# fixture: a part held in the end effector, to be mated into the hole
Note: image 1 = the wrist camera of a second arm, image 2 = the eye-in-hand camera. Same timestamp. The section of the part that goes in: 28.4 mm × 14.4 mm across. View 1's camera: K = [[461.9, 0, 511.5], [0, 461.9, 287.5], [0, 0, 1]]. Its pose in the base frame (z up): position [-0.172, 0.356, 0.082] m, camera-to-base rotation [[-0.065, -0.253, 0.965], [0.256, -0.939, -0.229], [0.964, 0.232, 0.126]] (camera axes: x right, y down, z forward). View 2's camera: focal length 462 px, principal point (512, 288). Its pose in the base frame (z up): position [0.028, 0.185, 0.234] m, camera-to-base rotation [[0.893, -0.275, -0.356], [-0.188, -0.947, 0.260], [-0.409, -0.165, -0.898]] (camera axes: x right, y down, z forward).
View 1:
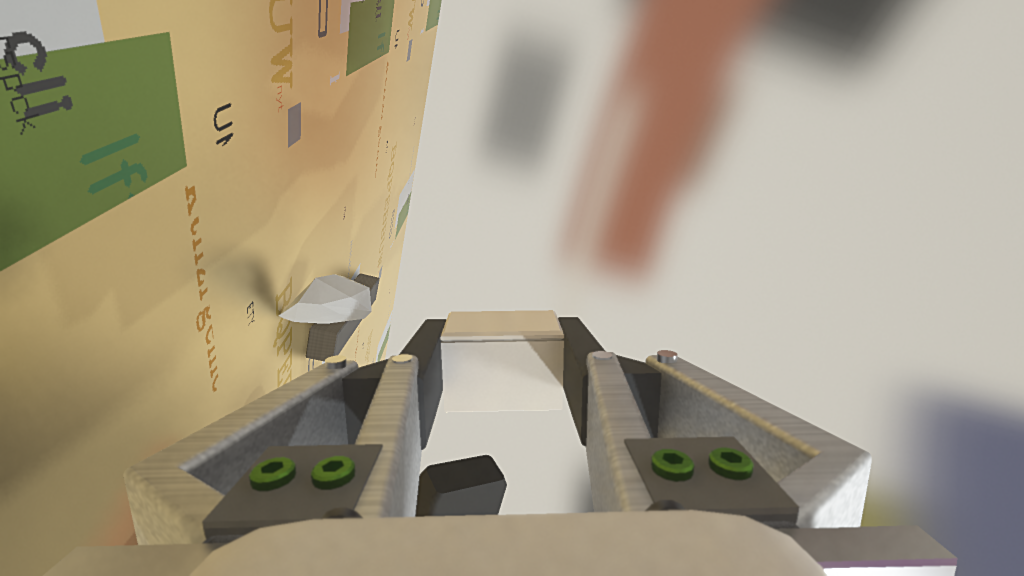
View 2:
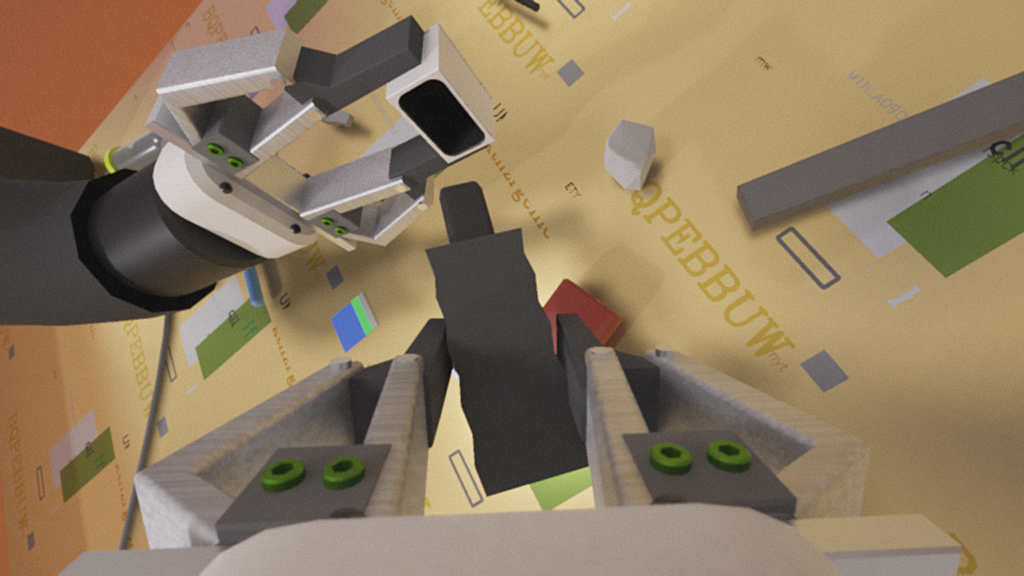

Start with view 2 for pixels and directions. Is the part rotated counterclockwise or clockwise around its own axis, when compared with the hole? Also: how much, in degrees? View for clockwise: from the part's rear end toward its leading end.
29° clockwise
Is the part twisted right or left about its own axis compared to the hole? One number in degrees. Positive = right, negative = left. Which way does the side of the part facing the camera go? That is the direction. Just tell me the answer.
+29
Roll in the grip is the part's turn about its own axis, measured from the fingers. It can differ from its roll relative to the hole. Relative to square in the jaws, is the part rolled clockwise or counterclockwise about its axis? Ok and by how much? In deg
1° clockwise
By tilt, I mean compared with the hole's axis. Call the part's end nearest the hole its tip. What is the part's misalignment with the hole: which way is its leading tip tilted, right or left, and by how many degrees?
Left, 12 degrees
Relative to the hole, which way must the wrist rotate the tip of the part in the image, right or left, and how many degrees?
Right, 12 degrees
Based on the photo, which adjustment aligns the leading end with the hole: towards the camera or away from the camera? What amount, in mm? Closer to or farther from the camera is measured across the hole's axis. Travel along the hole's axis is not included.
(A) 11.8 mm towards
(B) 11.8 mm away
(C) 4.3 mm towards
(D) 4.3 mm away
A
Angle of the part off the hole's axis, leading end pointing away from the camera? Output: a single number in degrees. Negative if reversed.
-9
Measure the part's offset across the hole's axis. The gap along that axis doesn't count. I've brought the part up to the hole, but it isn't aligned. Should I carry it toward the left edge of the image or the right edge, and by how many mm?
The left edge, 5.6 mm
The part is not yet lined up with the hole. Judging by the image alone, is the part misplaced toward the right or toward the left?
Toward the right
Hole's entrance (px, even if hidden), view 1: (503, 394)
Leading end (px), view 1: (465, 472)
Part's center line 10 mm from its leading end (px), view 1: (459, 495)
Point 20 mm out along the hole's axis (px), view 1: (504, 448)
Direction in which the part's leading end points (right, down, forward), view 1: [0.24, -0.92, -0.32]
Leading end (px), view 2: (461, 203)
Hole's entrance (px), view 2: (443, 121)
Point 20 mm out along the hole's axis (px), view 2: (443, 162)
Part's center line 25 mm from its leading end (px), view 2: (478, 267)
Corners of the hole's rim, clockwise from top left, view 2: (394, 100), (437, 76), (487, 139), (449, 158)
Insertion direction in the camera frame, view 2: [-0.07, -0.87, 0.49]
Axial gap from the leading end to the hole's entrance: 27.5 mm
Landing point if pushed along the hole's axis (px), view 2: (459, 146)
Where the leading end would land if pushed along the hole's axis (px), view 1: (463, 398)
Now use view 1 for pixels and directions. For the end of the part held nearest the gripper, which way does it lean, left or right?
left
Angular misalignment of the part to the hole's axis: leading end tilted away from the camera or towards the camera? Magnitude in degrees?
6° towards
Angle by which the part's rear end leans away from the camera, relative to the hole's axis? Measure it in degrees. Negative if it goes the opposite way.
+6
